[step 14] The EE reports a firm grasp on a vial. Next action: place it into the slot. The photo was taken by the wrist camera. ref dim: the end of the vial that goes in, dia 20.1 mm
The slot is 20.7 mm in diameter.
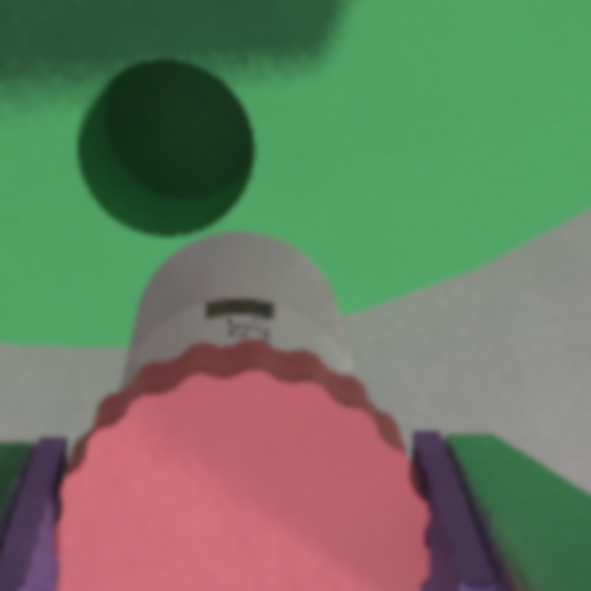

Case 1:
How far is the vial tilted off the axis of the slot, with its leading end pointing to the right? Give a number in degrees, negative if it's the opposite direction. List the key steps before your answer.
Leading end at x=237, y=329
50 mm back along its center line: x=240, y=525
If it were straight, that would be at x=187, y=516
The difference has a component of 53.3 px to the right
At about 14.54 px/mm, that's 53.3 / 14.54 = 3.7 mm
Its tail end leans asin(3.7 / 50) = 4° that way, so its leading end points to the left
Answer: -4
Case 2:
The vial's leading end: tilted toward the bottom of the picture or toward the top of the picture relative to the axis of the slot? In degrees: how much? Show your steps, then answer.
Leading end at x=237, y=329
50 mm back along its center line: x=240, y=525
If it were straight, that would be at x=187, y=516
The difference has a component of 8.0 px toward the bottom of the picture
At about 13.68 px/mm, that's 8.0 / 13.68 = 0.6 mm
Its tail end leans asin(0.6 / 50) = 1° that way, so its leading end points toward the top of the picture
Answer: up, 1°
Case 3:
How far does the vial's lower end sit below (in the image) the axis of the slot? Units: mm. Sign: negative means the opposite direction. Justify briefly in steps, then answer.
Leading end at x=237, y=329, slot at x=165, y=149
Gap along the axis ≈ 31.8 mm
Pushed straight in, it lands at x=256, y=259
Its miss has a component of 108.2 px toward the bottom of the picture
Scale that way ≈ 8.5 px/mm
Offset = 108.2 / 8.5 = 12.7 mm
Answer: 12.7
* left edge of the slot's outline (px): x=77, y=148
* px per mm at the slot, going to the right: 8.6
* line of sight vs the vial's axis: 16°
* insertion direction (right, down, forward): [0.07, -0.24, 0.97]
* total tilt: 4°
